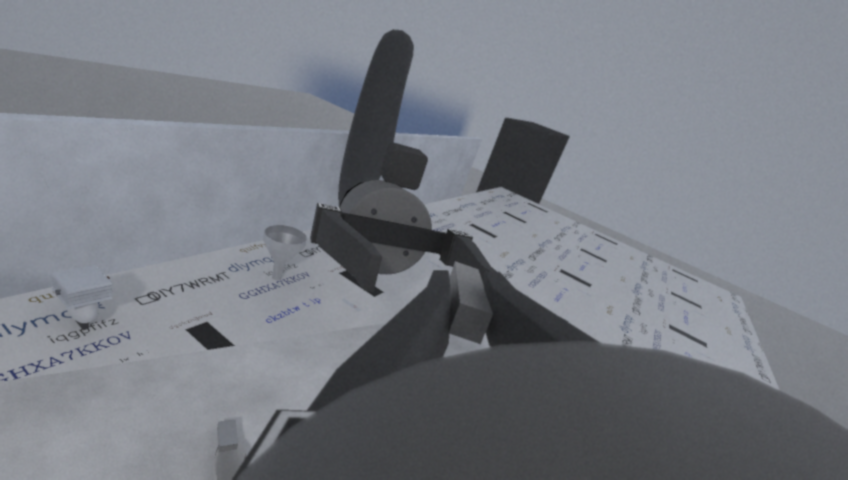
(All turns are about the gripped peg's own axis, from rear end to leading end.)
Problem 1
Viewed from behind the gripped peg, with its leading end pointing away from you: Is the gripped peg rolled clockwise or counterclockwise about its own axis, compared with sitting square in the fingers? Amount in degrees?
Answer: clockwise, 18°

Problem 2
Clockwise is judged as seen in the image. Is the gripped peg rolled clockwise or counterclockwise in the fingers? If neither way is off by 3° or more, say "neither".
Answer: clockwise

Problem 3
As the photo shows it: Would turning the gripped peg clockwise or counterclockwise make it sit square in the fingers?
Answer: counterclockwise

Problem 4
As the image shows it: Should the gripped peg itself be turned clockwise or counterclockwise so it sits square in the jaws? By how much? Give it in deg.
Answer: counterclockwise, 18°

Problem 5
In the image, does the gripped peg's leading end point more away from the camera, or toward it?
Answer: away
